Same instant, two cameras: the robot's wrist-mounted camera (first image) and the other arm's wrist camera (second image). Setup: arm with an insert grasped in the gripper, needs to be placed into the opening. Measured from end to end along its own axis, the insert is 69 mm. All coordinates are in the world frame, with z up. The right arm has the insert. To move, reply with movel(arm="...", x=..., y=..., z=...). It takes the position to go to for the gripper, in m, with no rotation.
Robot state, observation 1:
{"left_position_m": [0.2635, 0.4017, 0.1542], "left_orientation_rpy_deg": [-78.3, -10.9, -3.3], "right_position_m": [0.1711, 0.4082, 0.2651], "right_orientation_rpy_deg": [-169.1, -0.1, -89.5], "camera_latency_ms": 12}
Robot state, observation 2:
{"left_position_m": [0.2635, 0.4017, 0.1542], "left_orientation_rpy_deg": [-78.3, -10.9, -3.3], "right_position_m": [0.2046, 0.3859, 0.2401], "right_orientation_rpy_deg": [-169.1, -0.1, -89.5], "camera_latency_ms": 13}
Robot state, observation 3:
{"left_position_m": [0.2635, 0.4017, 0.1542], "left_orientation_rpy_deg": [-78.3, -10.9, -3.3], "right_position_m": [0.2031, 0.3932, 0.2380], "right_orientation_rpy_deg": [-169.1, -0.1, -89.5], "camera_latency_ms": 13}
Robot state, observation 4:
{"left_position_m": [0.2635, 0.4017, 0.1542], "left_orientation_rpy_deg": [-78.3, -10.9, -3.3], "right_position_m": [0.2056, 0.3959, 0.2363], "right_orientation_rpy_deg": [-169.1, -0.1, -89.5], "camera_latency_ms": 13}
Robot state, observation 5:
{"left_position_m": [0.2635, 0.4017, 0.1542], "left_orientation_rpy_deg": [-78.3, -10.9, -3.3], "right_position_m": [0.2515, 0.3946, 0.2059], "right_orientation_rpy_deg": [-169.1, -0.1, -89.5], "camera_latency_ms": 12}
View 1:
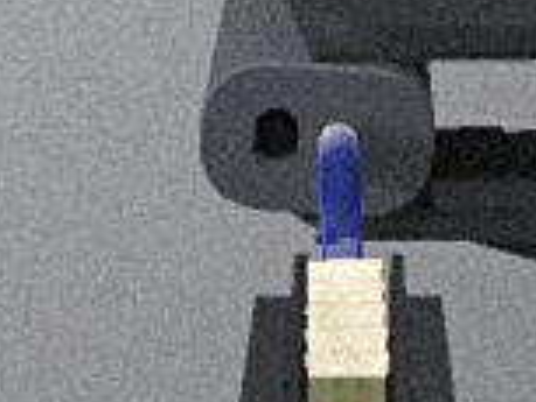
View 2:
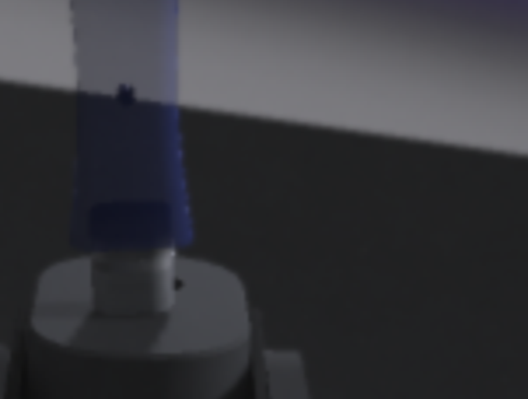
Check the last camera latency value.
12 ms

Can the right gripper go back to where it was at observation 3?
movel(arm="right", x=0.2031, y=0.3932, z=0.2380)
